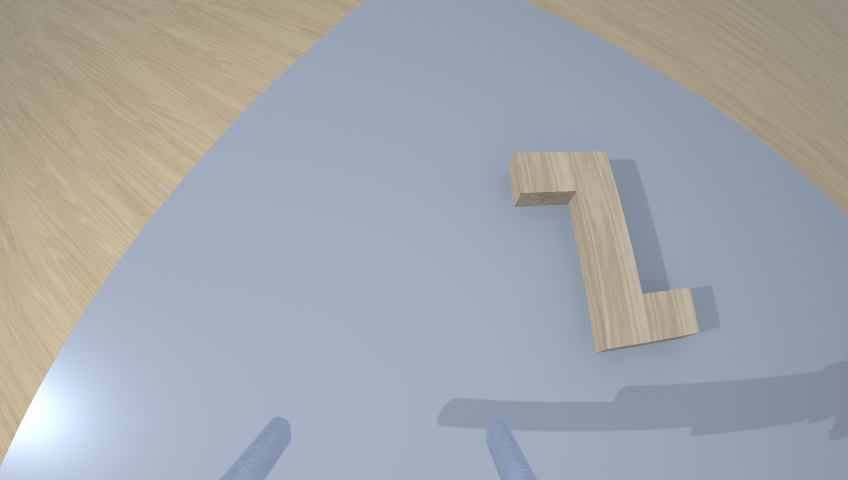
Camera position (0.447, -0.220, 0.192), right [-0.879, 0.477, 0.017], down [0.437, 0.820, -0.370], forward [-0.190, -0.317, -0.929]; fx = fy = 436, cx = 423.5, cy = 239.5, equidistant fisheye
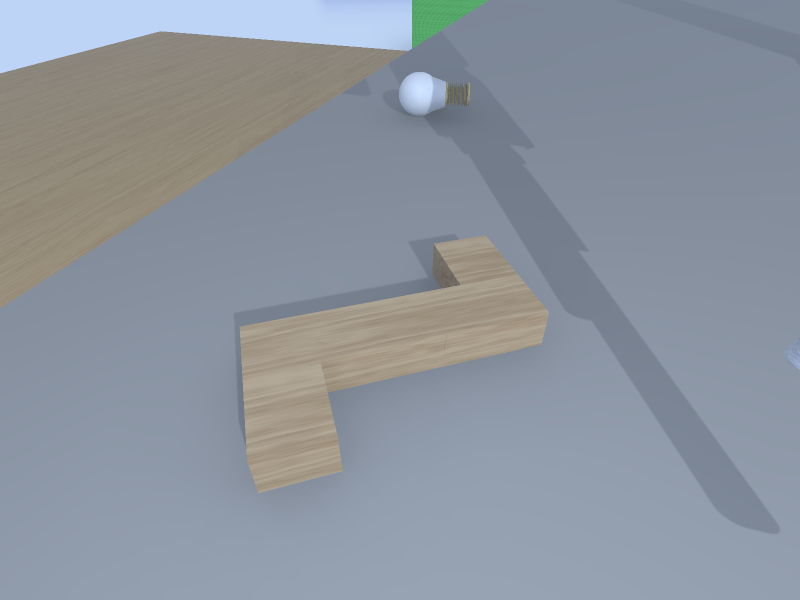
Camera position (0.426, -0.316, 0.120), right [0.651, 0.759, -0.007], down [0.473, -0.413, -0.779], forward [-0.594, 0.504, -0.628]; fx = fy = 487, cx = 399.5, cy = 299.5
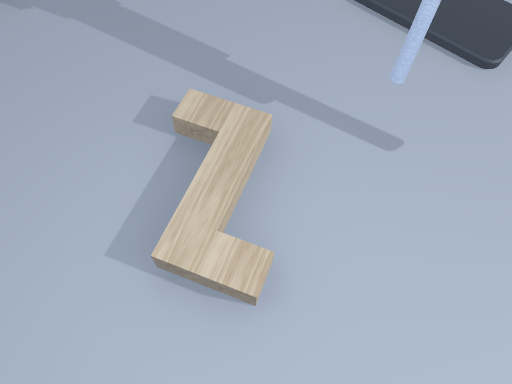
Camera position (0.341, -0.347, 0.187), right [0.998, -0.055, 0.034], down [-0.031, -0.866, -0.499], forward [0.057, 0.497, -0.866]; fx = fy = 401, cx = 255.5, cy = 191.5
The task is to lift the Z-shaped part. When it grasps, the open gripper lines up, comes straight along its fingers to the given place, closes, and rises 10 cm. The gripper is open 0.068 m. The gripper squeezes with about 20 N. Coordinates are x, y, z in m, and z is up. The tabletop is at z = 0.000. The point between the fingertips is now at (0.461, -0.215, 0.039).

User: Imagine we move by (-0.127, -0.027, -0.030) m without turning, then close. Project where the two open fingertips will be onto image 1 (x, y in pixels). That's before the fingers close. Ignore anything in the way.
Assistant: (534, 241) and (659, 241)

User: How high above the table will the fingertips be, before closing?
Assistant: 0.009 m

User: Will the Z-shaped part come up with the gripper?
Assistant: Yes
